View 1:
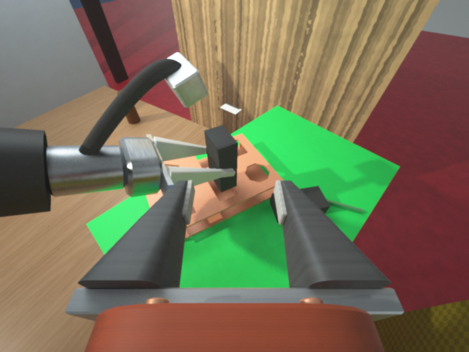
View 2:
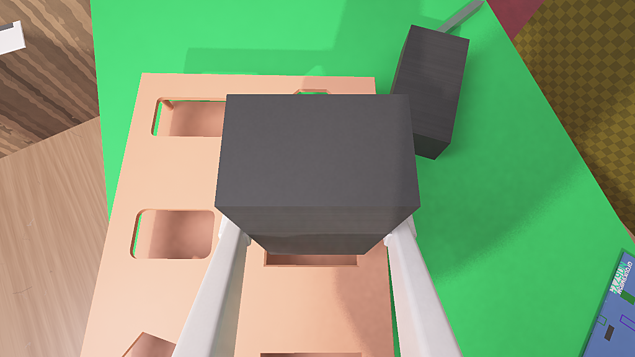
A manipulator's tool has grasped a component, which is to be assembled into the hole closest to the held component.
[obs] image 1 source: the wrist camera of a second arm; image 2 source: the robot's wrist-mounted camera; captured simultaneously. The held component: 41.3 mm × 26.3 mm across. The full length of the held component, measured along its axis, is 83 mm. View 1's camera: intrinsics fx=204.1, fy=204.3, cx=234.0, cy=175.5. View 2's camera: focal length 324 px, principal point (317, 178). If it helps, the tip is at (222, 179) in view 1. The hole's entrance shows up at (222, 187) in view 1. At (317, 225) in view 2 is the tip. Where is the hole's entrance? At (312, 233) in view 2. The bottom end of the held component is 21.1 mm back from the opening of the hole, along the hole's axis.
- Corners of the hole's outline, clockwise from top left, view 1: (207, 180), (224, 174), (237, 193), (220, 201)
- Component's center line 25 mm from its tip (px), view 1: (222, 168)
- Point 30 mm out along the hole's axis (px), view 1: (221, 175)
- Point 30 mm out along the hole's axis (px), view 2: (312, 221)
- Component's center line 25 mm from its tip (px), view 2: (317, 212)
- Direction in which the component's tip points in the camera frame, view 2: [0.00, 0.34, 0.94]
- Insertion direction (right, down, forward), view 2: [-0.03, 0.34, 0.94]
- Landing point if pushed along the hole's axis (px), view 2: (316, 233)
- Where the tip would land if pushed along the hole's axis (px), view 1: (223, 188)

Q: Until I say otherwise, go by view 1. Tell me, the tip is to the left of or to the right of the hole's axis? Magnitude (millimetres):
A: 1 mm right

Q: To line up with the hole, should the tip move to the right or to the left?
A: Left

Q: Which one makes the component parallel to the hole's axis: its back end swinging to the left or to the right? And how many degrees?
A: 0.6 degrees right

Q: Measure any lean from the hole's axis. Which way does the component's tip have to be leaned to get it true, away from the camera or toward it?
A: Away

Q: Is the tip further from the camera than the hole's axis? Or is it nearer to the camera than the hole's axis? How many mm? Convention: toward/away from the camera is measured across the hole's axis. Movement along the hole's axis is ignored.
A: 2 mm nearer

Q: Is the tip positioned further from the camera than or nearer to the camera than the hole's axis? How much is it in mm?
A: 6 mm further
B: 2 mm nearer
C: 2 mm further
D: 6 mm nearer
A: B
